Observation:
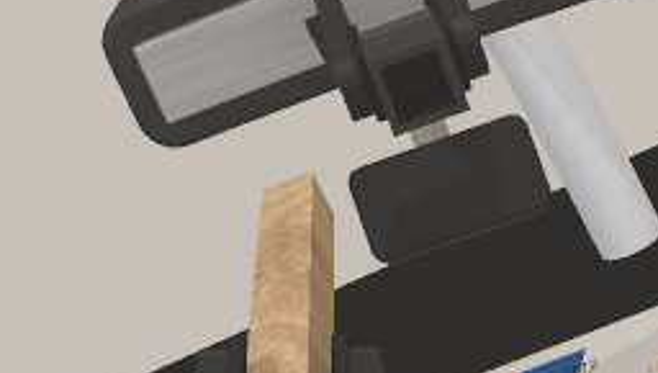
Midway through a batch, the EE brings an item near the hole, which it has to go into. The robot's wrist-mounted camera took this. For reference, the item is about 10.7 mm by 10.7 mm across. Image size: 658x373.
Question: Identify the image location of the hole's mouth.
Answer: (419, 87)
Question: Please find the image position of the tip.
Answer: (298, 201)
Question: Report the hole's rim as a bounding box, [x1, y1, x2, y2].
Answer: [378, 47, 459, 126]
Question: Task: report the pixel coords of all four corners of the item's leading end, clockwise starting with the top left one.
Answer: (261, 189), (312, 171), (333, 214), (284, 231)
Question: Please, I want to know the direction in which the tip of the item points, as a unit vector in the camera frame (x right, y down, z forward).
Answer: [0.03, -0.65, 0.76]
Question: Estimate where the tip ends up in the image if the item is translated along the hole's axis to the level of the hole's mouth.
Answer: (298, 198)
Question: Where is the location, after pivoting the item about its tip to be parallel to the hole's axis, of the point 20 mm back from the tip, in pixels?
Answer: (300, 246)
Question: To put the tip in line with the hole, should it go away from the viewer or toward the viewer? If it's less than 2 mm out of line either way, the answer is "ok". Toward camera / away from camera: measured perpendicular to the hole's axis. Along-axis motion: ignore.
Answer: Toward
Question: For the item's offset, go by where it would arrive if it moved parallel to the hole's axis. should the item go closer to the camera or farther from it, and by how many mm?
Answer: closer to the camera, 18 mm
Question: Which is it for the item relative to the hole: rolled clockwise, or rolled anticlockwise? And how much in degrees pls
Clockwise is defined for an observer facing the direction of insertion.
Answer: 2° anticlockwise
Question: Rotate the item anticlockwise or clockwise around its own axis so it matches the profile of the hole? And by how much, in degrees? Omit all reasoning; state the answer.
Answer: 2° clockwise
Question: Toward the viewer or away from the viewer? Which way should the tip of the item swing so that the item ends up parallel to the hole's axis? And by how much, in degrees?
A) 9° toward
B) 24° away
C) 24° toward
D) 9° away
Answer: D
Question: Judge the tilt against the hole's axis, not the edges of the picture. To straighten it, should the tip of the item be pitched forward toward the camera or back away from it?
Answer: The tip should be pitched back away from the camera.
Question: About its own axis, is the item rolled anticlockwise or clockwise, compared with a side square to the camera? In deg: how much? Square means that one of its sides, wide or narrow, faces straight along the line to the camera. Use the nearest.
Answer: 26° anticlockwise
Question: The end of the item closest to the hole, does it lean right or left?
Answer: It leans right.
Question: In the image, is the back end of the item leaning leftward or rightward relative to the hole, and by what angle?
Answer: Leftward, 4°
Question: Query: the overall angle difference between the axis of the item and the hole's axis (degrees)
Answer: 10
